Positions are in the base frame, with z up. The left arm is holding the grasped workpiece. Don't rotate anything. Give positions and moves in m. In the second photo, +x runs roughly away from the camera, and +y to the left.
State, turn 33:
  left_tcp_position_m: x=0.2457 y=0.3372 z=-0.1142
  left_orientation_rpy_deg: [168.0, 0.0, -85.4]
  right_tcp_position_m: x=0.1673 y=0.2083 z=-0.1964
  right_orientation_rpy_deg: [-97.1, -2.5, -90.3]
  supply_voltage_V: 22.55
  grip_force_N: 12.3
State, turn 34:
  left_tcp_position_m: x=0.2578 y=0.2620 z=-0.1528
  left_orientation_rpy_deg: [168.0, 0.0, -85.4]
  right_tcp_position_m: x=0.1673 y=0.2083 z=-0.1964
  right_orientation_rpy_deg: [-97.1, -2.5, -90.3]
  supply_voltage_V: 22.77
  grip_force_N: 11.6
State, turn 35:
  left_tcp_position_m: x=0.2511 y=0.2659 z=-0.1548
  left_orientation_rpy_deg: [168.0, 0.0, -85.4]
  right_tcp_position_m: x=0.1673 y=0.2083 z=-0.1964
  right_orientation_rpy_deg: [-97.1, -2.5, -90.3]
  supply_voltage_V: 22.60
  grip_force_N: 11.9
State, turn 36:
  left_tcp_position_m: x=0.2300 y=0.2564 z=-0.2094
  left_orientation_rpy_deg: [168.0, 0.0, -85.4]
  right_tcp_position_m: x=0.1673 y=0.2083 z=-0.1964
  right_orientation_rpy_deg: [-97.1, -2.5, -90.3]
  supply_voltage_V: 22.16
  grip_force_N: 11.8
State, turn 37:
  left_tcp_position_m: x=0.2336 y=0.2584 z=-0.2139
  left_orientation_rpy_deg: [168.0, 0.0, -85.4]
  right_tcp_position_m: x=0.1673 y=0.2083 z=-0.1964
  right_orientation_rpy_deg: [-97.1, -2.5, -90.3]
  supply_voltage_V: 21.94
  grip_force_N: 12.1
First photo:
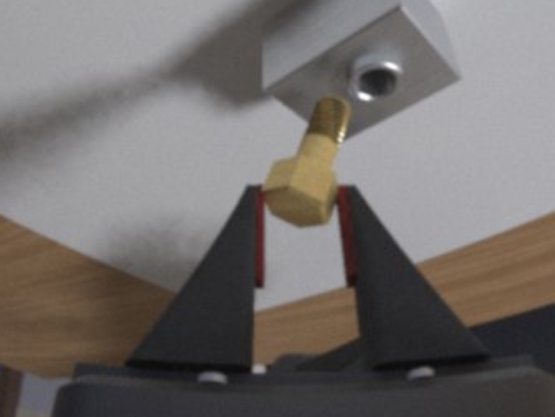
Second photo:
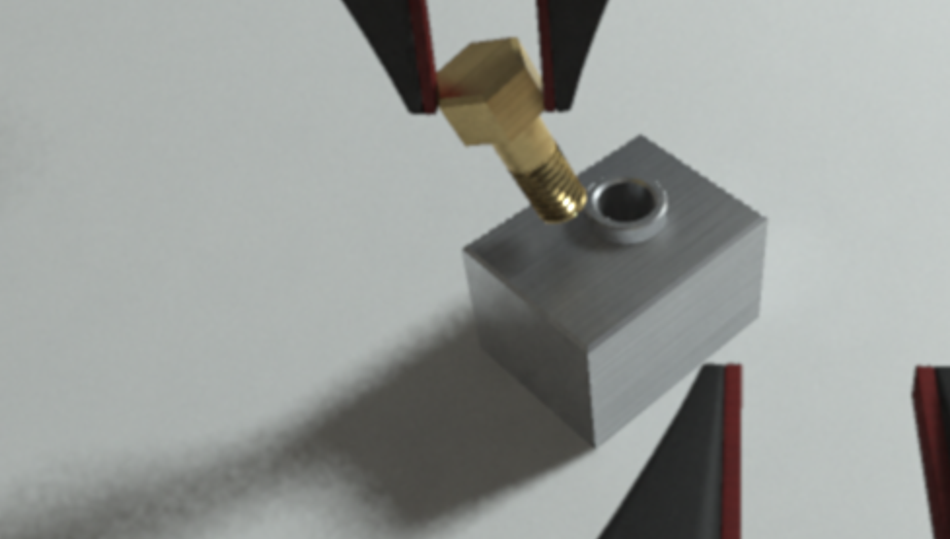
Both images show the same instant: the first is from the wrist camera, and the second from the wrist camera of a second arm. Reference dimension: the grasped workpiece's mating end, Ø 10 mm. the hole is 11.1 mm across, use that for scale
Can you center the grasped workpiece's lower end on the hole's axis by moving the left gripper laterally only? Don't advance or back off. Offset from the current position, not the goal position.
x=0.0061 y=-0.0109 z=0.0000

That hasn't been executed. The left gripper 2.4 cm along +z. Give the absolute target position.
x=0.2336 y=0.2584 z=-0.1899

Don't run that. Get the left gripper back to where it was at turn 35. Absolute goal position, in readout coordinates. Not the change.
x=0.2511 y=0.2659 z=-0.1548
